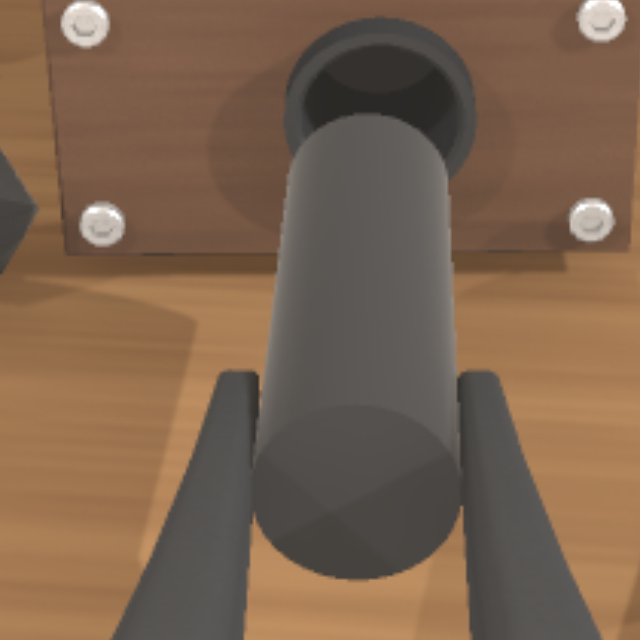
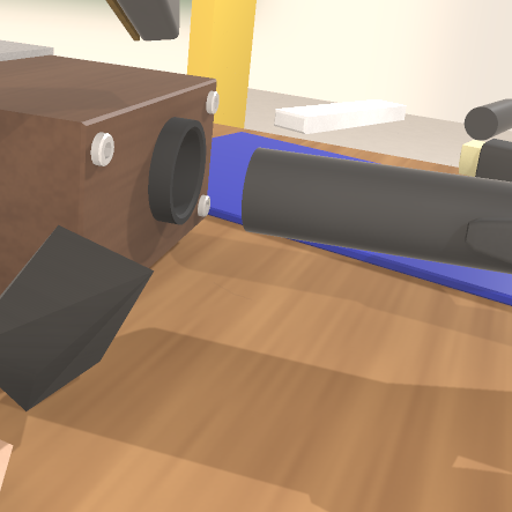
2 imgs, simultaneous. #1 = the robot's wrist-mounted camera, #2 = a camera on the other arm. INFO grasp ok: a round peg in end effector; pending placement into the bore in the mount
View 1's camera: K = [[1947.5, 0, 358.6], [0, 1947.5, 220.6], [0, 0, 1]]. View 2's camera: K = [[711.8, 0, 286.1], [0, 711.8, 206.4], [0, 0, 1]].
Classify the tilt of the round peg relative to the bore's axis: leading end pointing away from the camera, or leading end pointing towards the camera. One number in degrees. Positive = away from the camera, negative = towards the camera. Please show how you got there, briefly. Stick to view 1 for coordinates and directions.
If it were straight, the round peg would be seen about 27° from end-on
It's seen about 26° from end-on
Its back end leans 27 - 26 = 1° towards the camera, so its leading end points away from the camera
=> +1

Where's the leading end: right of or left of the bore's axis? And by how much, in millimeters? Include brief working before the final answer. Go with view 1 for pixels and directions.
Leading end at [368, 187], bore at [380, 122]
Gap along the axis ≈ 15.8 mm
Pushed straight in, it lands at [367, 129]
Its miss has a component of 12.5 px left
Scale that way ≈ 7.99 px/mm
Offset = 12.5 / 7.99 = 1.6 mm
=> 1.6 mm left

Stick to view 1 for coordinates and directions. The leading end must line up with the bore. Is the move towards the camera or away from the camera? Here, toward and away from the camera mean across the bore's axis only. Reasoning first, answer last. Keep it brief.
View 1: leading end at [368, 187], bore at [380, 122]
View 2: leading end at [253, 189], bore at [189, 172]
Let g be the gap along the axis, d the offset away from view 1's camera, and s the offset to the right in view 1
s ≈ -1.6 mm
In view 1 it looks 7.7 mm out along the axis: 0.43 g + 0.9 d + 0.01 s = 7.7
In view 2 it looks 14.7 mm out along the axis: 0.95 g + 0.08 d + 0.29 s = 14.7
Solving: g = 15.9 mm, d = 1.0 mm
=> Towards
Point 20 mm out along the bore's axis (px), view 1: [381, 196]
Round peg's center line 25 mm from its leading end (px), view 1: [364, 290]
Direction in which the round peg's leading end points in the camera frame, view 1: [0.02, -0.45, 0.89]
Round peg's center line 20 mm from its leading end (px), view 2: [342, 202]
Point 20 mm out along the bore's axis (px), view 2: [273, 186]
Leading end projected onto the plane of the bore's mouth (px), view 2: [186, 178]

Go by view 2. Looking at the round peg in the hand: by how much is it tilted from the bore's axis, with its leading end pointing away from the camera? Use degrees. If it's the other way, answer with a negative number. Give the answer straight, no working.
+1

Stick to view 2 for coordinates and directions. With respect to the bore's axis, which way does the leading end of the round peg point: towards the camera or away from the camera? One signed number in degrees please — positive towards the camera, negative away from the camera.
-1
